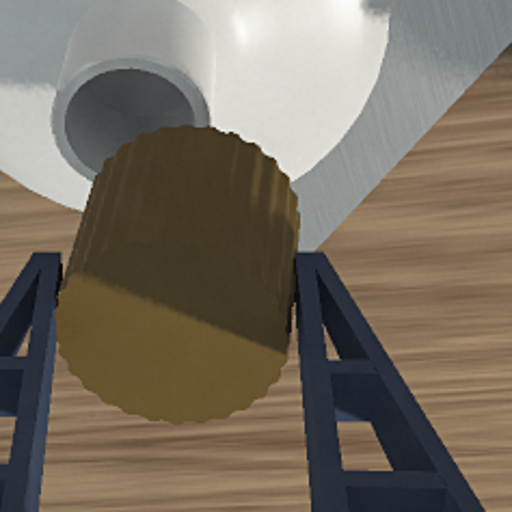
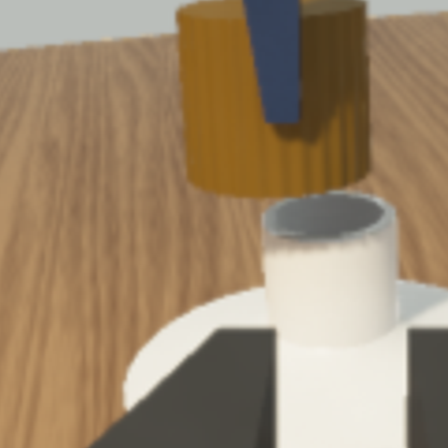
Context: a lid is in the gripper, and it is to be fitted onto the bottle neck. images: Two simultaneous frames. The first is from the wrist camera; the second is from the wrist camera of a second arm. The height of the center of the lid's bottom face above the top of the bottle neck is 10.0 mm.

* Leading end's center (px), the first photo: [192, 216]
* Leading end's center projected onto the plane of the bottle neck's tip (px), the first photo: [196, 171]
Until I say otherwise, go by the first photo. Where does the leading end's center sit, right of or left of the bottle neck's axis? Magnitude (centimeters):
Right, 0.91 cm
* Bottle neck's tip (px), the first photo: [129, 127]
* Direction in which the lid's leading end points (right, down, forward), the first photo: [0.21, -0.62, 0.76]
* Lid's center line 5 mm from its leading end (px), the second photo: [277, 136]
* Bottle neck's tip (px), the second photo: [328, 213]
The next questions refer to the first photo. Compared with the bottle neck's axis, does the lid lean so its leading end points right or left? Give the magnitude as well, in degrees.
Right, 4°
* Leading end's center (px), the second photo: [279, 171]
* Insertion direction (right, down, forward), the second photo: [0.06, 0.94, 0.34]
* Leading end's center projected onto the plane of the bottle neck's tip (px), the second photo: [283, 237]
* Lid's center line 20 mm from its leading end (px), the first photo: [172, 317]
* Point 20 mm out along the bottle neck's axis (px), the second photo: [321, 84]
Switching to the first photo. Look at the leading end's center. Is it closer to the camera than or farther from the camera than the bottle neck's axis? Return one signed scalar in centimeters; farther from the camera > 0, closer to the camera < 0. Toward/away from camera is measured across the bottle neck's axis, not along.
0.55
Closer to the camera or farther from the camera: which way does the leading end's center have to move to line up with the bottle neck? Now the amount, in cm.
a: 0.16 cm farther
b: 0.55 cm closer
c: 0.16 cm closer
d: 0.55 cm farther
b
